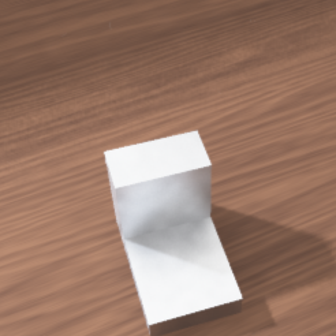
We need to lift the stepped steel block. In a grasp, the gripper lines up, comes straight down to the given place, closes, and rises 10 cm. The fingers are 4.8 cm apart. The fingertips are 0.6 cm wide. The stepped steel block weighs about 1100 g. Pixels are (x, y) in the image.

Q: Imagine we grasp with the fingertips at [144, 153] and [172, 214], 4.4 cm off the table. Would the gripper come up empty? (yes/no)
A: no
